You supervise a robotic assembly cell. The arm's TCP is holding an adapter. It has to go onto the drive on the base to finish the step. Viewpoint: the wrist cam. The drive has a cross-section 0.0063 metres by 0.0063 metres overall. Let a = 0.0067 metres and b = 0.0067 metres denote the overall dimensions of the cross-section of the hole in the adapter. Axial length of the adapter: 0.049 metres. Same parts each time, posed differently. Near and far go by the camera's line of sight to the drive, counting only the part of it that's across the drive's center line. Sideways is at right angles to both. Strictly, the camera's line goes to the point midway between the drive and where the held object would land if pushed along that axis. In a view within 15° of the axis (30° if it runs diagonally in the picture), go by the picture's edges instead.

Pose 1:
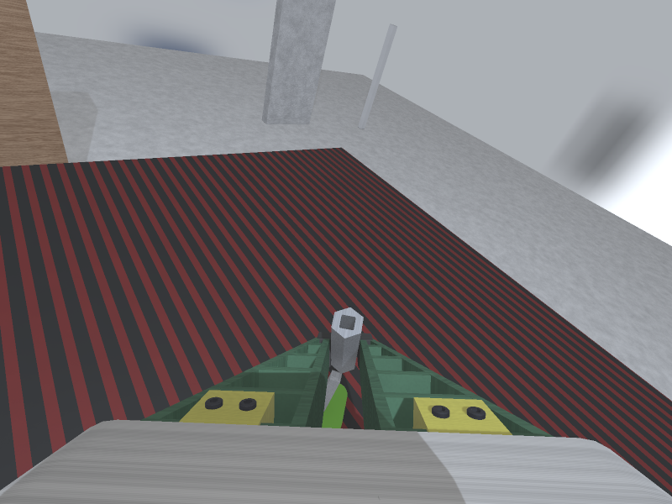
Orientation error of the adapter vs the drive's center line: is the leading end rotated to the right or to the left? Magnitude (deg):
7° right
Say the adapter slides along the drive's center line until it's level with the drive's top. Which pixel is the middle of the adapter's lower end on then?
(337, 372)
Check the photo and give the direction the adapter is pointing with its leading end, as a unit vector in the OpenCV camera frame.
[-0.02, 0.61, 0.79]

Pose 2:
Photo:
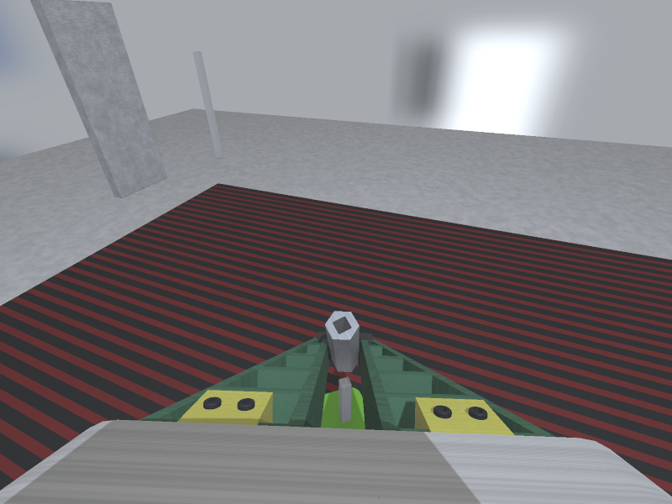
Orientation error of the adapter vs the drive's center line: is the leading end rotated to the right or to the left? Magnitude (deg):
2° right
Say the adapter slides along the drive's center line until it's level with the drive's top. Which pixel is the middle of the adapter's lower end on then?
(345, 378)
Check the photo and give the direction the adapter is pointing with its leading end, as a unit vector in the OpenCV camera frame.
[0.05, 0.59, 0.81]

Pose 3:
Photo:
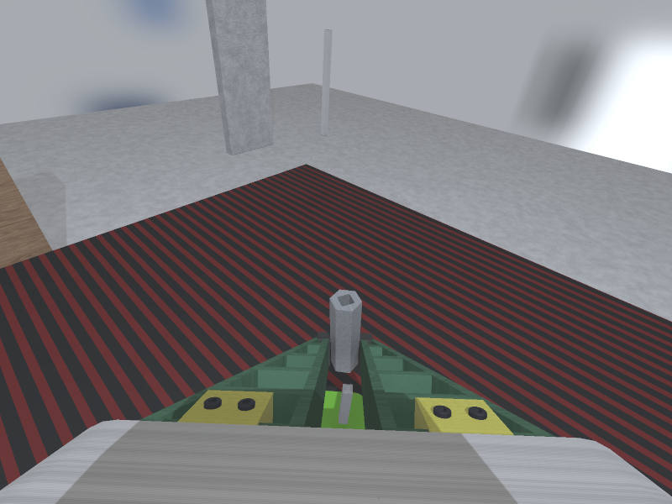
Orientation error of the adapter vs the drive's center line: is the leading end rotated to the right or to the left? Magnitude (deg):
4° right
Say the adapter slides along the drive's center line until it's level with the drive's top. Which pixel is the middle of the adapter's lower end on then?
(340, 389)
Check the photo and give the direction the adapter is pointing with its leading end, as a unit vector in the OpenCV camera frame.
[0.00, 0.80, 0.60]

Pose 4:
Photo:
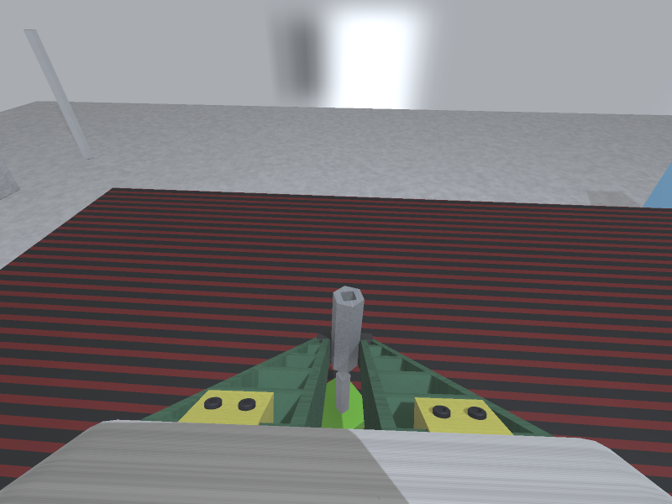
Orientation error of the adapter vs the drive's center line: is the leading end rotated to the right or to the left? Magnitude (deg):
1° left
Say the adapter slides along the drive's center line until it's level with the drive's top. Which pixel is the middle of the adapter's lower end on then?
(343, 372)
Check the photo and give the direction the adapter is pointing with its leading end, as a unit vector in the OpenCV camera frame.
[-0.03, 0.84, 0.55]

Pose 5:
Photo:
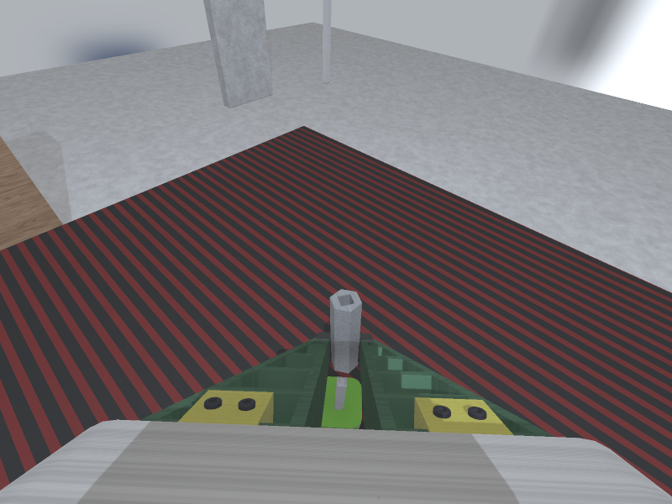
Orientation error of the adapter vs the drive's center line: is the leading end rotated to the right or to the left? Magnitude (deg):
3° right
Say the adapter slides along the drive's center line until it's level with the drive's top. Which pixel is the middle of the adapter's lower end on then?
(341, 382)
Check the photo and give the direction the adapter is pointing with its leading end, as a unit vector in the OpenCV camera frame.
[0.00, 0.80, 0.60]

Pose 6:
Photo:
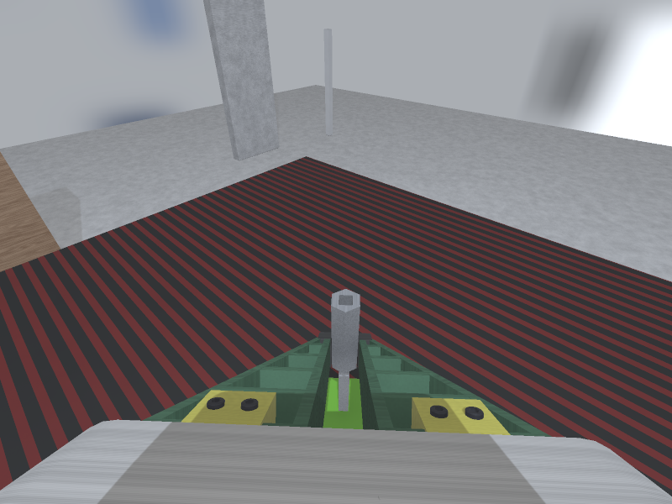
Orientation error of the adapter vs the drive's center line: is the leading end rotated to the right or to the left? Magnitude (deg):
0°
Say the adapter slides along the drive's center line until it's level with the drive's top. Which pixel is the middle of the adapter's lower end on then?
(344, 370)
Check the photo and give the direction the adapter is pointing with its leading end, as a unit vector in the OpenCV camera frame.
[0.00, 0.80, 0.60]

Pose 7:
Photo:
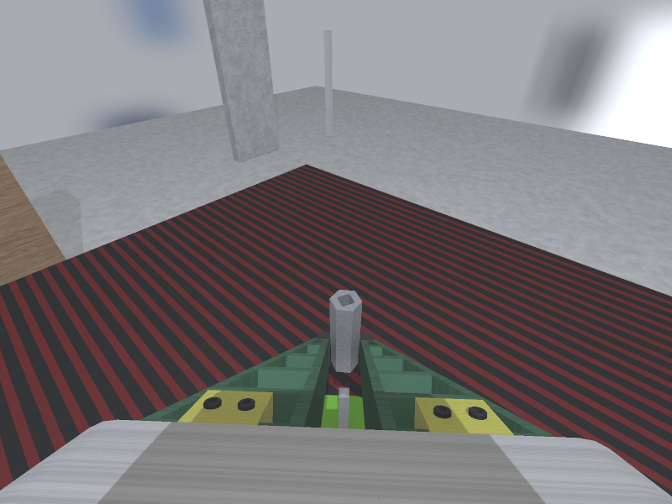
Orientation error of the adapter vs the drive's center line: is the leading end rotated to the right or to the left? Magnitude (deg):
0°
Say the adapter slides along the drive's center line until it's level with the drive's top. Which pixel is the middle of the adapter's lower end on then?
(343, 382)
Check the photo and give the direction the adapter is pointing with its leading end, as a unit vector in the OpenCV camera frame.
[0.00, 0.80, 0.60]

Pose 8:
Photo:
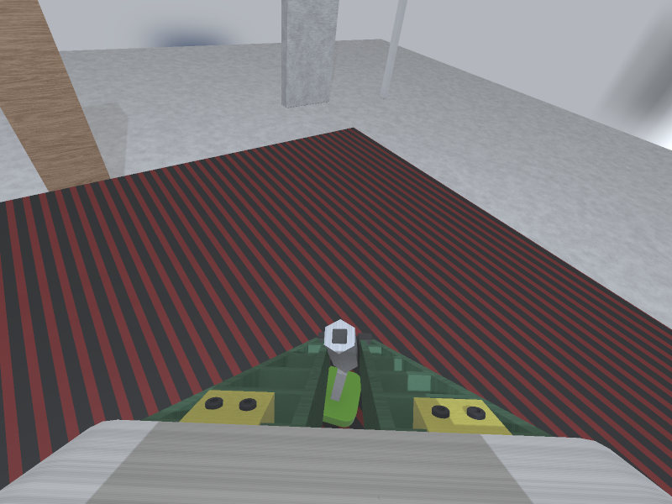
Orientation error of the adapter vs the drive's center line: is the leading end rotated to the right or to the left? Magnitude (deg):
6° right
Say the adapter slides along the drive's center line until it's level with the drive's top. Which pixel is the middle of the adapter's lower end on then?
(342, 370)
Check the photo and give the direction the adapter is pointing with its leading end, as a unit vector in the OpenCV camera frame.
[0.08, 0.49, 0.87]
